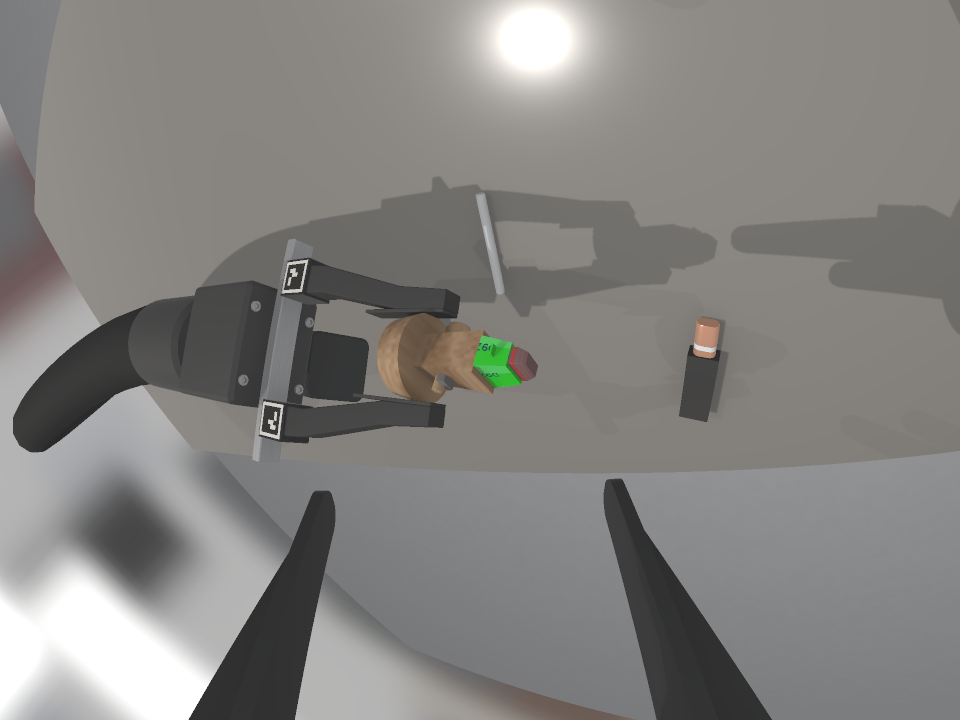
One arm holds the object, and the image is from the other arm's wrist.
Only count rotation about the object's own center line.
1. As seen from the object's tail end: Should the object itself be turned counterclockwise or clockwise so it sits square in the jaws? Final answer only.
clockwise
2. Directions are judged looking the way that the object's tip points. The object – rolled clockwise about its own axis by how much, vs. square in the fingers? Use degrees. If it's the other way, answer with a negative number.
-17.8
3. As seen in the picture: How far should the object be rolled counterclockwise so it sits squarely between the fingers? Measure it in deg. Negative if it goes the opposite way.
17.8
